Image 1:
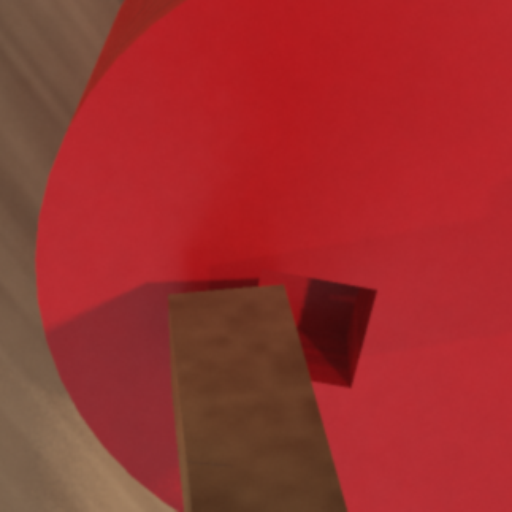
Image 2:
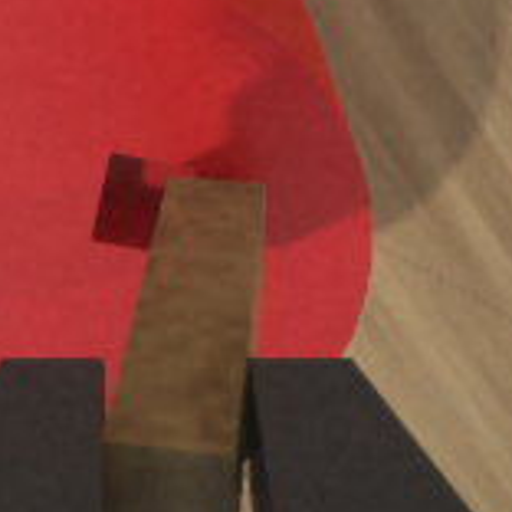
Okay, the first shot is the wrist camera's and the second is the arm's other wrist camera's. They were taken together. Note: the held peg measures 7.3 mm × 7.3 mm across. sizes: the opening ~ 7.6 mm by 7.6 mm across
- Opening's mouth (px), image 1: (307, 329)
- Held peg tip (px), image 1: (227, 339)
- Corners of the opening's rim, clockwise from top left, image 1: (262, 268), (377, 289), (351, 388), (239, 368)
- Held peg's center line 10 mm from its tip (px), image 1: (246, 440)
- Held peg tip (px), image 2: (216, 224)
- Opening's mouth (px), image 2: (148, 205)
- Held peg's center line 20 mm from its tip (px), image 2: (188, 386)
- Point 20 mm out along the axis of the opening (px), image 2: (153, 369)
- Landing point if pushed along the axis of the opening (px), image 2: (215, 211)
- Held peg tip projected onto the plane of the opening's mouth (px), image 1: (228, 323)

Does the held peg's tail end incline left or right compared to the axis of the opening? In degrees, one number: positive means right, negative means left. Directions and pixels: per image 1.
9

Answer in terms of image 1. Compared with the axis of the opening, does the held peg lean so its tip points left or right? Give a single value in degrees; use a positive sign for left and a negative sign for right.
9

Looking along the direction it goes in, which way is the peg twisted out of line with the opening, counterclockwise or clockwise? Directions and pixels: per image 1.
It's twisted 12° counterclockwise out of line.

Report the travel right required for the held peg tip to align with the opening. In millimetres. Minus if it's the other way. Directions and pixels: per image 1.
5.2

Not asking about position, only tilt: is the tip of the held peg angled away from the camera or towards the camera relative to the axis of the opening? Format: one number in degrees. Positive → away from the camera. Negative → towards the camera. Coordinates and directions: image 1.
-1

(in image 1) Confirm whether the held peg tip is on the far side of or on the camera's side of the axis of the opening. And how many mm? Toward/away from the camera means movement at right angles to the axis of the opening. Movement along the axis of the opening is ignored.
0.4 mm to the camera's side

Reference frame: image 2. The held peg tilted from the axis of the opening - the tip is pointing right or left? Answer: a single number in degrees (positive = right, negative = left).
8

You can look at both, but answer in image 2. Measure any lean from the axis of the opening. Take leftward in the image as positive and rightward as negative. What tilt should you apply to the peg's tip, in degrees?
8°
